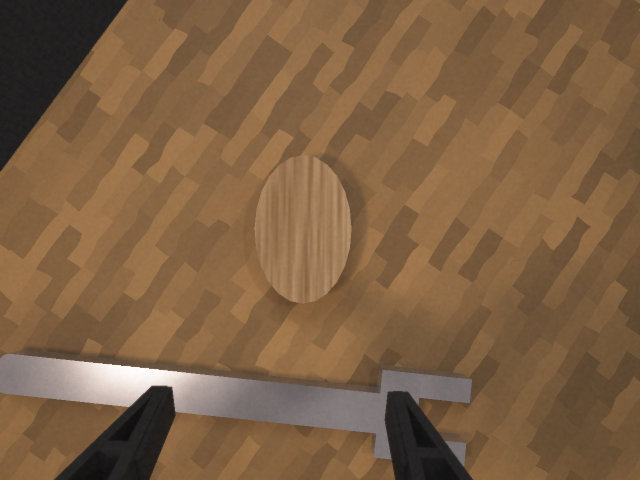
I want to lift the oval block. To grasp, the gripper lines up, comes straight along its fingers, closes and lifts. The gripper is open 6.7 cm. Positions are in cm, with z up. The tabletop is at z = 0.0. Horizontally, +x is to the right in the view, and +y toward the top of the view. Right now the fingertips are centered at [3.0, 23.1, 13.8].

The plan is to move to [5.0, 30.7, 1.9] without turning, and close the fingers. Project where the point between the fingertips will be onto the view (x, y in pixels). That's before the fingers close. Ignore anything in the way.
[330, 209]

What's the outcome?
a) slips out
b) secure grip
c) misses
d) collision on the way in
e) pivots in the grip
d

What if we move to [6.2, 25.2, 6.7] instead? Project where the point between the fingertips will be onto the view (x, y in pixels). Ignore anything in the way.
[357, 310]

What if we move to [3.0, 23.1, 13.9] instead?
[278, 404]

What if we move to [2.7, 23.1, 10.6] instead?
[278, 376]

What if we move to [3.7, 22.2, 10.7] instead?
[303, 401]

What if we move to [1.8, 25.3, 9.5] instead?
[259, 316]

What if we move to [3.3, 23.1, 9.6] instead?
[293, 369]

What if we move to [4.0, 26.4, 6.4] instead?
[313, 285]

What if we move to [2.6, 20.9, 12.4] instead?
[269, 454]
